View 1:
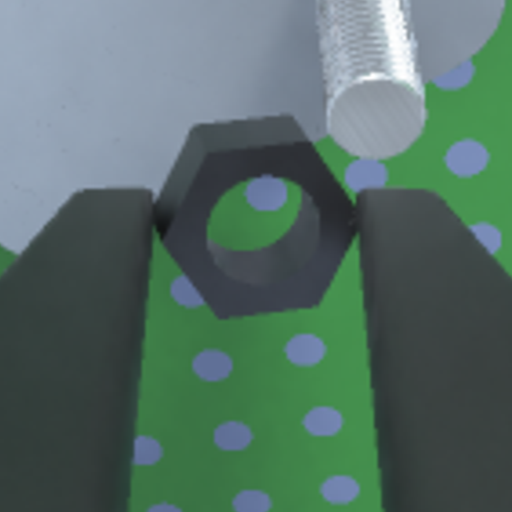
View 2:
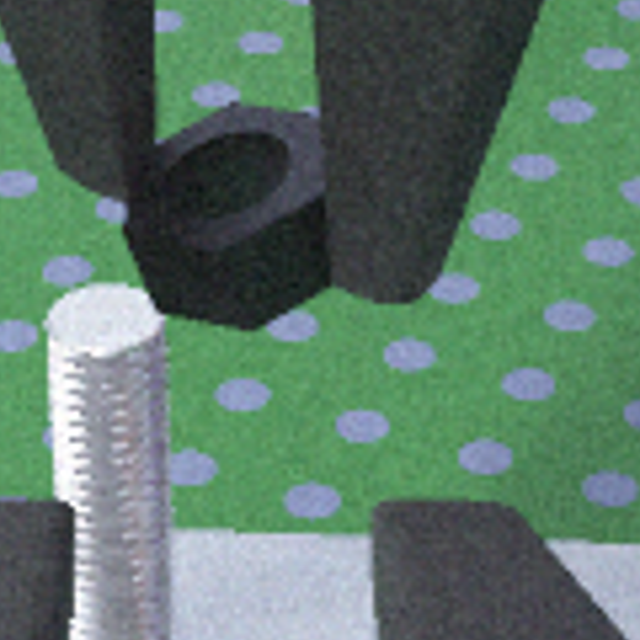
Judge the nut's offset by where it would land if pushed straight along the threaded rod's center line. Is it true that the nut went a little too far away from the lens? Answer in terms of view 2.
No

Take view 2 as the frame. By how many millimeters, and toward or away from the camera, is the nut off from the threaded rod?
4.6 mm toward the camera.

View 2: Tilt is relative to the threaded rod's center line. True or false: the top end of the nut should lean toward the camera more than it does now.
False

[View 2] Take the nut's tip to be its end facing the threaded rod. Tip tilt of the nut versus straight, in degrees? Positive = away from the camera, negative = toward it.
+4°

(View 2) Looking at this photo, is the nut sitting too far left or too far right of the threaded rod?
It's sitting too far right.

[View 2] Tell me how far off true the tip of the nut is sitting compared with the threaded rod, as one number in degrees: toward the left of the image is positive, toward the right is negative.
-16°
